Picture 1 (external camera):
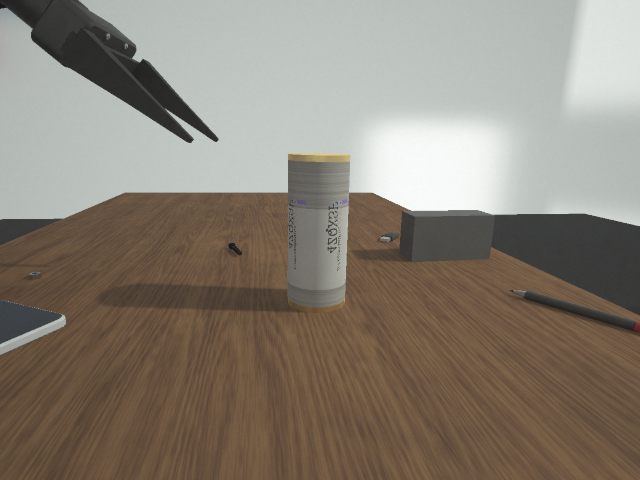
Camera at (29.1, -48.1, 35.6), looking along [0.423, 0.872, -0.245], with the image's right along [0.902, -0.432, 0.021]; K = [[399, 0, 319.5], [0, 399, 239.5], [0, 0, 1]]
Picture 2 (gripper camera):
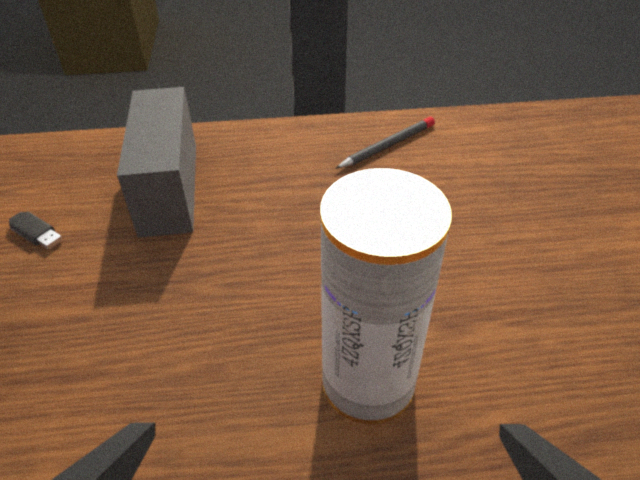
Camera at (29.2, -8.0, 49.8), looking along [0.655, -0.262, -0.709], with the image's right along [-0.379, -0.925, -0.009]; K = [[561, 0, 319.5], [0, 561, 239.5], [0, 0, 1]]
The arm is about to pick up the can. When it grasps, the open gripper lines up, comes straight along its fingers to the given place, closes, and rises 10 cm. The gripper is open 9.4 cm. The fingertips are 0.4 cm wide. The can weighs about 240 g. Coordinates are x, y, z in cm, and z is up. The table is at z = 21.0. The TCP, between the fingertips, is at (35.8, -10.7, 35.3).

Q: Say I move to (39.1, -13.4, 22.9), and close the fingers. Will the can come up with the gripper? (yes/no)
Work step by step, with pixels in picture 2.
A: Open fingertips: (254, 467) and (449, 468)
Their height above the table: 1.9 cm
Way in: clear.
Between the pads: nothing. They close 4.8 cm to the side of it.
Answer: no
